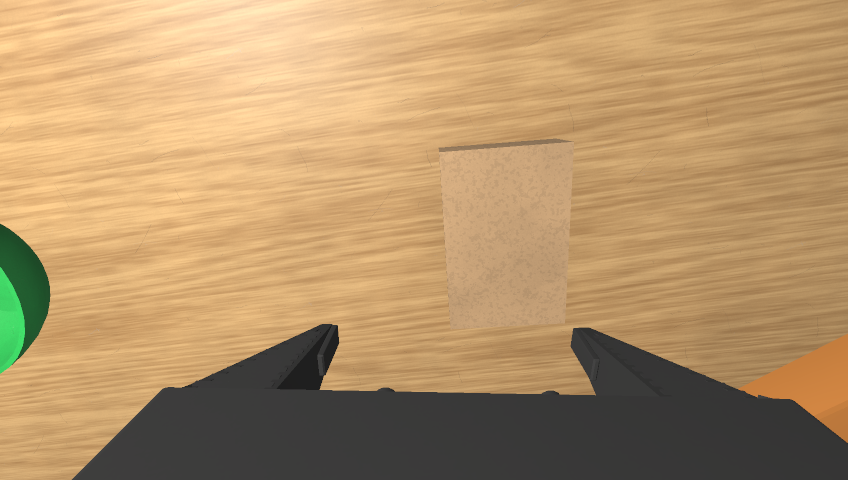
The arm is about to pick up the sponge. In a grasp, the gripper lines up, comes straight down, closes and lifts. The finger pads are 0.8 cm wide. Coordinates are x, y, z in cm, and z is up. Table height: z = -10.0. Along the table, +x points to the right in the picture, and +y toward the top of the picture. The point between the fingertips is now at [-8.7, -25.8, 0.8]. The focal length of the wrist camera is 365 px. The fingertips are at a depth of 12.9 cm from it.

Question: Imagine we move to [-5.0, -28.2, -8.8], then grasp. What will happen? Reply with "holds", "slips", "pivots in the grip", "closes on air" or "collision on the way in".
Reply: holds

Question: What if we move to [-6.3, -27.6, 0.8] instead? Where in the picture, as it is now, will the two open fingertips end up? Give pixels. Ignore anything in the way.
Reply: [408, 376] and [632, 380]

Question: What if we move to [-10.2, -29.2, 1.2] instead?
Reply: [303, 417] and [523, 422]

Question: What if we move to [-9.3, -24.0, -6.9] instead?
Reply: [360, 225] and [513, 226]

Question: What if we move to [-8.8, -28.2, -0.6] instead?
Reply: [349, 366] and [550, 369]

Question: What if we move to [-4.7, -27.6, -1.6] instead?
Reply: [446, 340] and [640, 342]

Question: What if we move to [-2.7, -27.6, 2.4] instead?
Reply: [513, 413] and [771, 418]

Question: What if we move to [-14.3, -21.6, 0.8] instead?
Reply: [158, 220] and [410, 221]

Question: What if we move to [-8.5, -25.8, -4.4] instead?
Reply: [368, 273] and [536, 275]
